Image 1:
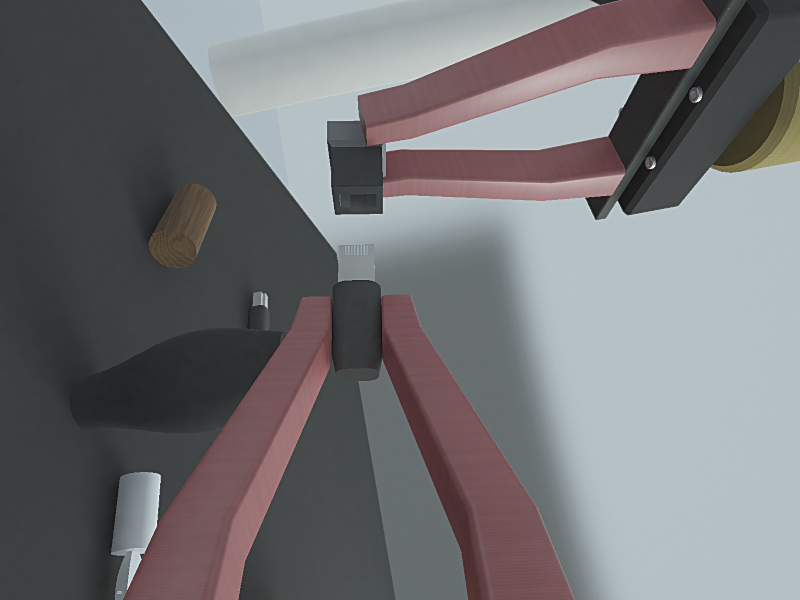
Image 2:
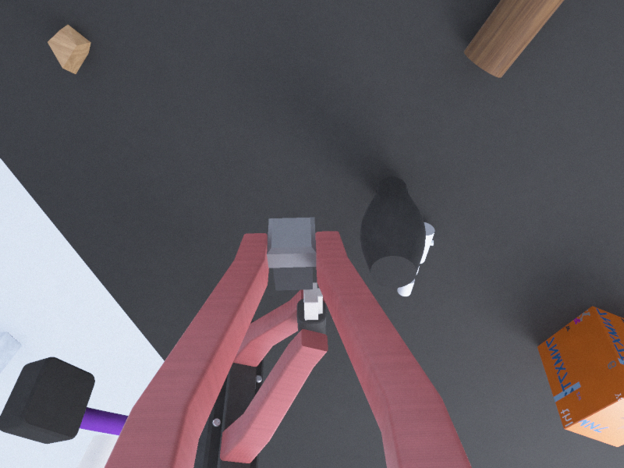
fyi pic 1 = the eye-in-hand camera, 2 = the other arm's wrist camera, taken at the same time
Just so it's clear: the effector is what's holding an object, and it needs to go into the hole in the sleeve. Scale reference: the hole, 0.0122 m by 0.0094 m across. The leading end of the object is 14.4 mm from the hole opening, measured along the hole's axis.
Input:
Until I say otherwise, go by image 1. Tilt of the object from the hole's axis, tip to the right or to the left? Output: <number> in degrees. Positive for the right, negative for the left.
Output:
0

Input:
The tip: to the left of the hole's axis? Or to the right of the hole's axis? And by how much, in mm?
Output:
0.5 mm left

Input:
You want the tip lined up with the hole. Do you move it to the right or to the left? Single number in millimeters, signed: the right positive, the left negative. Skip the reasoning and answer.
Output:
0.5

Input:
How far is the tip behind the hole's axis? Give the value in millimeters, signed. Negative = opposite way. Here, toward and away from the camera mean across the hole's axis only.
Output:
7.2

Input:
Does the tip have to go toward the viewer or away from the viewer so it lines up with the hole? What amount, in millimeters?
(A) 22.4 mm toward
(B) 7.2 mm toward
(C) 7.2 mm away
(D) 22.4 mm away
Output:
B

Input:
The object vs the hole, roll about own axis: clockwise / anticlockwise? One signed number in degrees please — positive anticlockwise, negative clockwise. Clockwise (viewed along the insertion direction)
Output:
0
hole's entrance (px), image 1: [358, 201]
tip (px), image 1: [356, 249]
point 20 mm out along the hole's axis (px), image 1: [358, 252]
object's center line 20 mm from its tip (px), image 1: [357, 304]
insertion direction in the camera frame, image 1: [-0.04, -0.90, 0.44]
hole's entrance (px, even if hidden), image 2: [294, 275]
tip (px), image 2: [310, 292]
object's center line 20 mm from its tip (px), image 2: [311, 315]
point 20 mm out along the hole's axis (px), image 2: [296, 301]
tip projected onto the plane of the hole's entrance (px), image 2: [310, 273]
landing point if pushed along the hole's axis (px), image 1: [356, 213]

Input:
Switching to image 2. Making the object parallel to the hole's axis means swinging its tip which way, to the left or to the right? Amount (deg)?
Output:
0°
